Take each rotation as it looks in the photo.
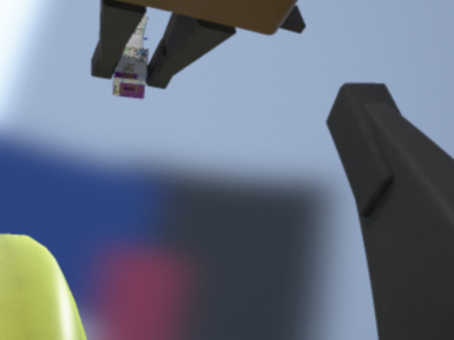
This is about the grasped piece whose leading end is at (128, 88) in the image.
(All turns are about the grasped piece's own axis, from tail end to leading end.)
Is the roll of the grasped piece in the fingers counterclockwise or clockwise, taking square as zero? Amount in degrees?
counterclockwise, 15°

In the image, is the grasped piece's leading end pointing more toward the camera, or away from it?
toward
